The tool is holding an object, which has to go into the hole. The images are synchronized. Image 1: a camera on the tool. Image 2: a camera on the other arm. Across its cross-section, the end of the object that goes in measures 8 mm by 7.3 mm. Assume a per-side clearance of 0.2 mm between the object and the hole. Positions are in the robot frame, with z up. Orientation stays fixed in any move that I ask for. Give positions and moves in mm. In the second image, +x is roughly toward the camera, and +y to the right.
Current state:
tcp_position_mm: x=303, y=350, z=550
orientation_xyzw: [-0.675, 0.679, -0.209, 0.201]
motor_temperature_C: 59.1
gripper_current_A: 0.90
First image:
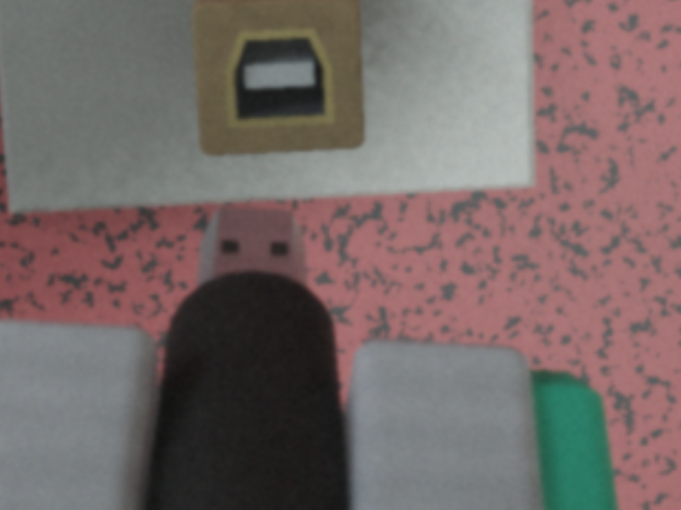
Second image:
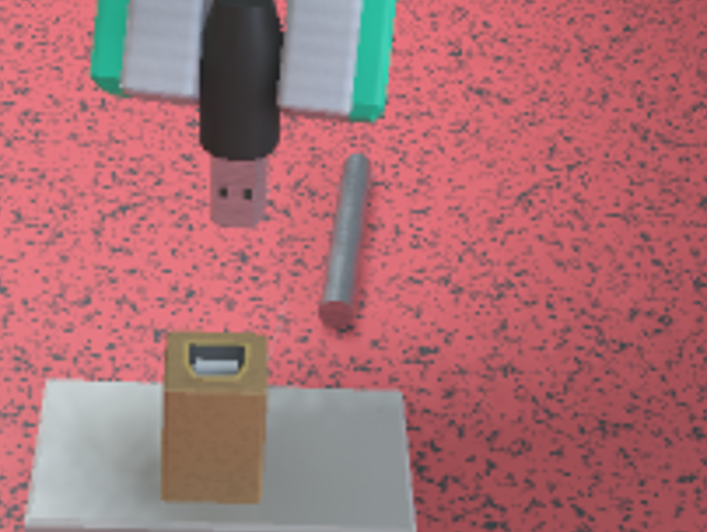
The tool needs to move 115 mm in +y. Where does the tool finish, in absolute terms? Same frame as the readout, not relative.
x=303, y=465, z=550
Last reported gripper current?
0.90 A
